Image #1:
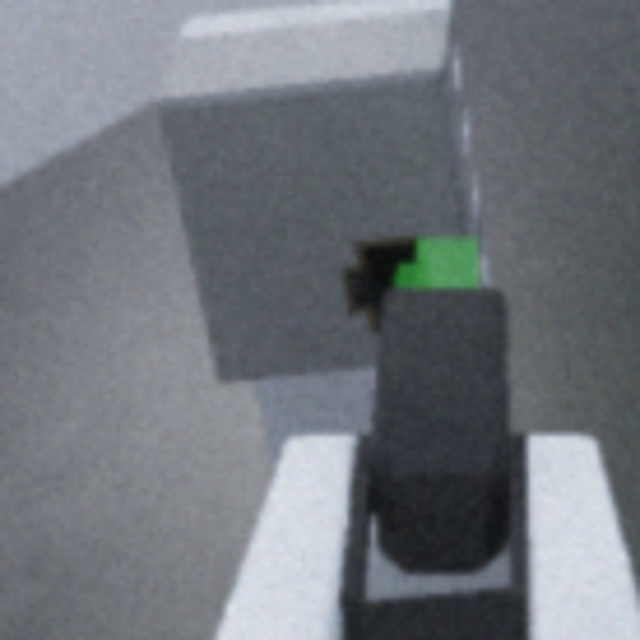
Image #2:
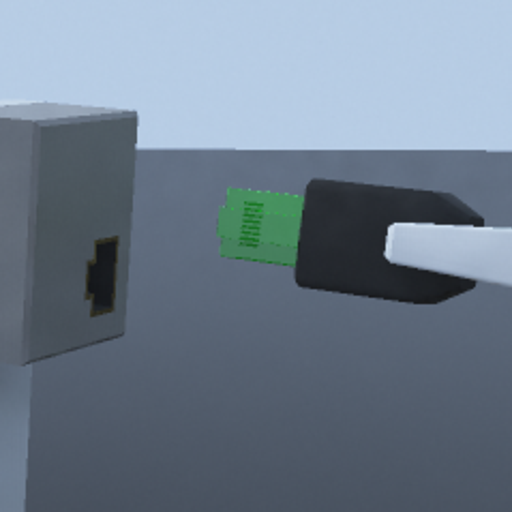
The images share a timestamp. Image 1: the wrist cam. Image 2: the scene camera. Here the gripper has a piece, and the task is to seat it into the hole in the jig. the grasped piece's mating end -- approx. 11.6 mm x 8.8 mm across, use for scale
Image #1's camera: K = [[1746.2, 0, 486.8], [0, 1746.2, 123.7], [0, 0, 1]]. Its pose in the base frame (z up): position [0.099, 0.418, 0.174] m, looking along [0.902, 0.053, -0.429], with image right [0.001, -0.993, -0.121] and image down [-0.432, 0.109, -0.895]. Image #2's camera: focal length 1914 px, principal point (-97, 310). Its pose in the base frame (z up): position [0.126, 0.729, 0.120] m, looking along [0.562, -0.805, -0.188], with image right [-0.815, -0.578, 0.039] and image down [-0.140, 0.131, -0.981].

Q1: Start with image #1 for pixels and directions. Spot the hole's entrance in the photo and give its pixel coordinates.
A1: (396, 285)

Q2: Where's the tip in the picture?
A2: (449, 283)

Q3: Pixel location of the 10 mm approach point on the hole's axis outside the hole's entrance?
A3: (392, 329)

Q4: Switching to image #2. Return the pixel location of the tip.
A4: (231, 222)

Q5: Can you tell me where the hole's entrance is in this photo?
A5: (104, 276)

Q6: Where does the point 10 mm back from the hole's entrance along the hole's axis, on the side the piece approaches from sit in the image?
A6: (155, 283)

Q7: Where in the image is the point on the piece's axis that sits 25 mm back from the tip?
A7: (371, 240)

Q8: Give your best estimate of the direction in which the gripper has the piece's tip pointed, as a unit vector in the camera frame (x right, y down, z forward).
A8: [-0.82, -0.14, 0.56]

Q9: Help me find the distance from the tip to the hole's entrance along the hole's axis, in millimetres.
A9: 19.1 mm

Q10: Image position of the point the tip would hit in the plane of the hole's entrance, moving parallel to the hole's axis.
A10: (131, 210)

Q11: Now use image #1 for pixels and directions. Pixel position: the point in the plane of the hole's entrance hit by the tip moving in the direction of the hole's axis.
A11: (452, 201)

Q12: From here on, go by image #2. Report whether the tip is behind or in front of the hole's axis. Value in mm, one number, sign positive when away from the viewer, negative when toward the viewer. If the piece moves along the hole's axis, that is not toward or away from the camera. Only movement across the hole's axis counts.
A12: 6.5

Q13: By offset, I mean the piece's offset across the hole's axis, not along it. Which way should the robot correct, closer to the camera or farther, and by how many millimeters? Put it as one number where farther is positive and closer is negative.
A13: -6.5 mm

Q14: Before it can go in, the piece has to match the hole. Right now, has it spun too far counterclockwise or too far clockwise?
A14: clockwise

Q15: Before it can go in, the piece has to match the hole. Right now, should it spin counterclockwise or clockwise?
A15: counterclockwise

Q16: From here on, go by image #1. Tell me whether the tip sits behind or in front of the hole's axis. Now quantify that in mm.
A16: in front, 12.2 mm

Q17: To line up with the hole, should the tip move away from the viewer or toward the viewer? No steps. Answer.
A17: away
